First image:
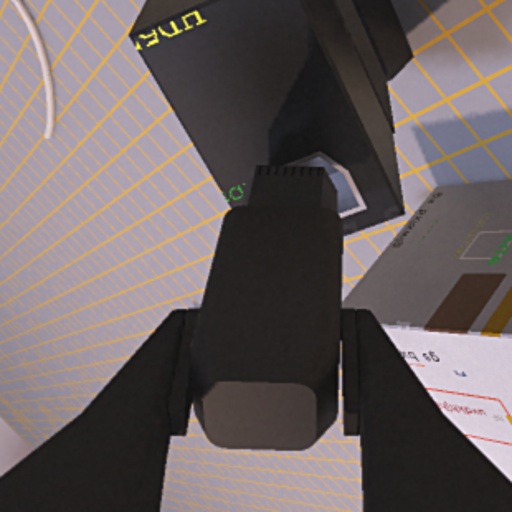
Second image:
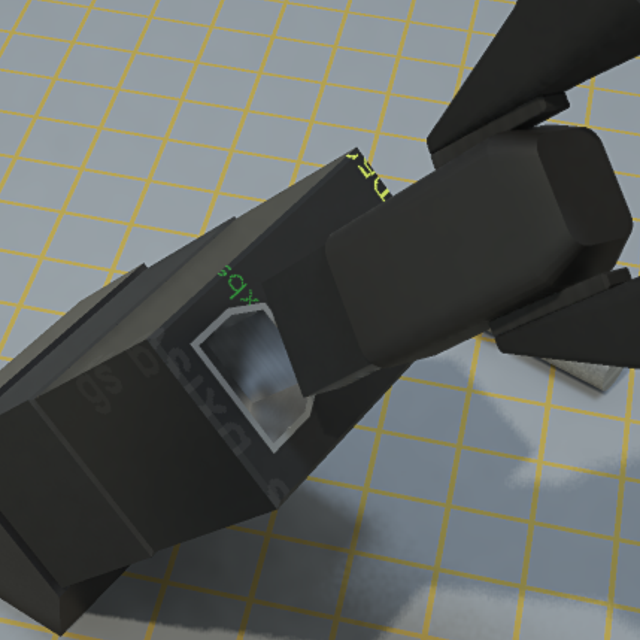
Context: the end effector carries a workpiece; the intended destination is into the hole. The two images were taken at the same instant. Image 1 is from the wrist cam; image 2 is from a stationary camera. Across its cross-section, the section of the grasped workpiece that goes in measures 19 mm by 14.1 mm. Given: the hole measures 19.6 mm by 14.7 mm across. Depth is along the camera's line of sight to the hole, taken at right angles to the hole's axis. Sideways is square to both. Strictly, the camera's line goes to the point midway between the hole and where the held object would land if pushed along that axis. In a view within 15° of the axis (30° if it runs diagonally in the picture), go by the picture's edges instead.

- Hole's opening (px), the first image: (304, 195)
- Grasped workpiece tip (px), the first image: (290, 195)
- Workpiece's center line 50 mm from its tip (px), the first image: (266, 370)
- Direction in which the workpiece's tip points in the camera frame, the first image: [0.04, -0.49, 0.87]
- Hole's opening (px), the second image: (262, 368)
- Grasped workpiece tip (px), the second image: (314, 332)
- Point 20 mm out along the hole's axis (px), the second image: (339, 333)
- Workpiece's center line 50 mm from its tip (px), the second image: (535, 212)
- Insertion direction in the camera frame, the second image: [-0.53, 0.26, 0.81]
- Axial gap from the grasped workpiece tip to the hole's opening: 8.5 mm
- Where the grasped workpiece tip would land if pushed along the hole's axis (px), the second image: (282, 347)
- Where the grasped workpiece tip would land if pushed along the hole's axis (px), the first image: (292, 173)
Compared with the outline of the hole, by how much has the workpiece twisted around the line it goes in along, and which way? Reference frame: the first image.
Clockwise, 24°.
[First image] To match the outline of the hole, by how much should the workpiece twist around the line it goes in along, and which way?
Anticlockwise, 24°.
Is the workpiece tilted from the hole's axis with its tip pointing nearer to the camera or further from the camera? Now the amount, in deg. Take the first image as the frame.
Further, 1°
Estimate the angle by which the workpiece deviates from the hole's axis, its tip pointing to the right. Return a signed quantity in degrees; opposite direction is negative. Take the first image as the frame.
2
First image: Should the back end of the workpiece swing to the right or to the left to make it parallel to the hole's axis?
Right
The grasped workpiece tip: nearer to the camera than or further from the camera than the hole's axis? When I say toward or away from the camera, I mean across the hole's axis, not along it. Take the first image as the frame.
Nearer
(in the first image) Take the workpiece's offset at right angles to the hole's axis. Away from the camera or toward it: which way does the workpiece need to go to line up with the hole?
away
